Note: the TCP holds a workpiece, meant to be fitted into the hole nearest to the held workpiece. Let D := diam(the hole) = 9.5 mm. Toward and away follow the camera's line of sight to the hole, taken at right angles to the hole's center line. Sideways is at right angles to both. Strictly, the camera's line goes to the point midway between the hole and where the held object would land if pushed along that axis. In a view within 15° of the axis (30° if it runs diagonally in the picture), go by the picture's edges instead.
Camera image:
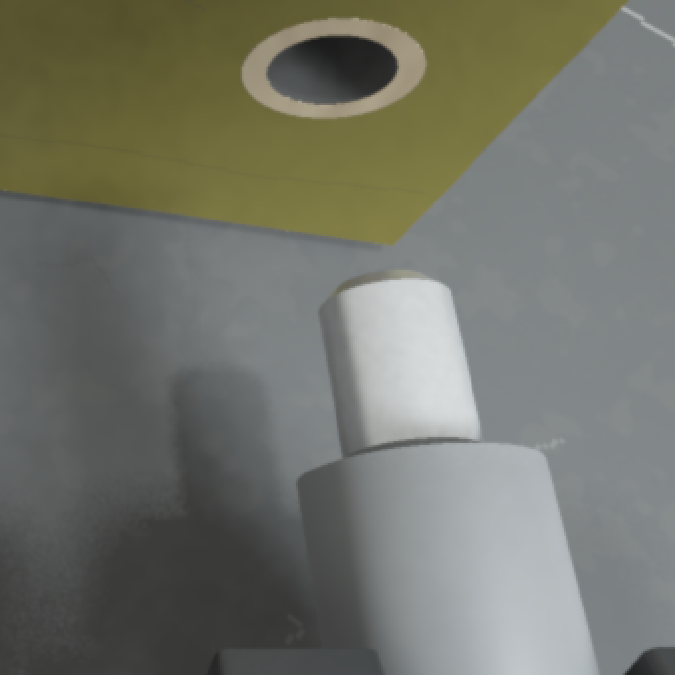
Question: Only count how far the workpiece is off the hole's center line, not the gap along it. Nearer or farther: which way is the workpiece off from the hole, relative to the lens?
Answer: Farther
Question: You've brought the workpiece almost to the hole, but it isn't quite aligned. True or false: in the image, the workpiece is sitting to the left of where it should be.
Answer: False
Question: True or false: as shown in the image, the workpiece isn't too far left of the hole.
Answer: True
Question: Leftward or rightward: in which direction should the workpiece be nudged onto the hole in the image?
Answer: Leftward
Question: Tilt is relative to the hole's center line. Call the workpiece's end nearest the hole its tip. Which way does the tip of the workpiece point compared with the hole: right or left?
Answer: Left
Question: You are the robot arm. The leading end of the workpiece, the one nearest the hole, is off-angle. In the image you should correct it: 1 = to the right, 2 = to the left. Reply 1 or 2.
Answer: 1
